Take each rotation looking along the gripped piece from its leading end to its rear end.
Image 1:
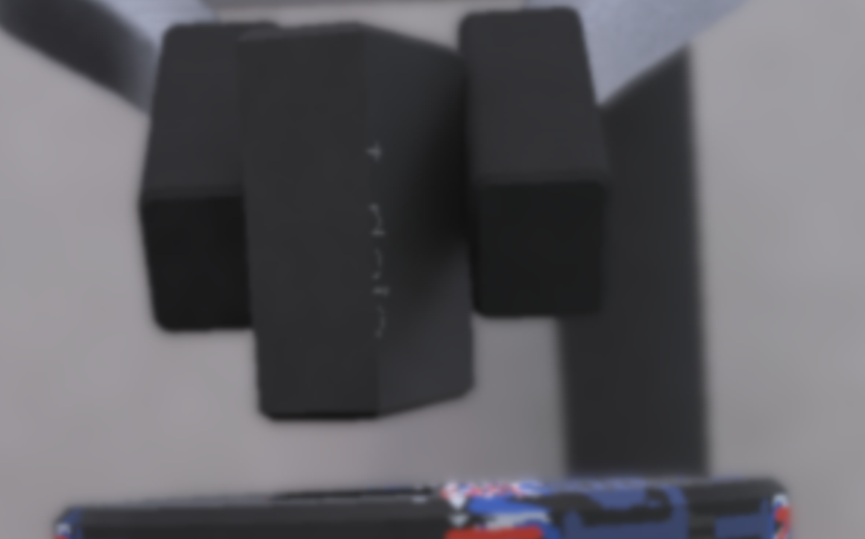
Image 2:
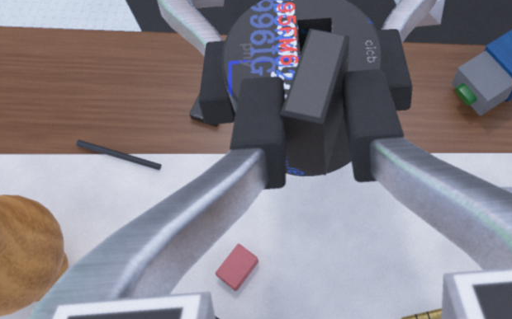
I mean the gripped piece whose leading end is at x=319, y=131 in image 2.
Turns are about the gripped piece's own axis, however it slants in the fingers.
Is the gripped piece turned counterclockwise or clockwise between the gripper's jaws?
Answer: Counterclockwise

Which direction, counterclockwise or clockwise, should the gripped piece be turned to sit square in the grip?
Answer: Clockwise

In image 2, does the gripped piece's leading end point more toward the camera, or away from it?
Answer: Away
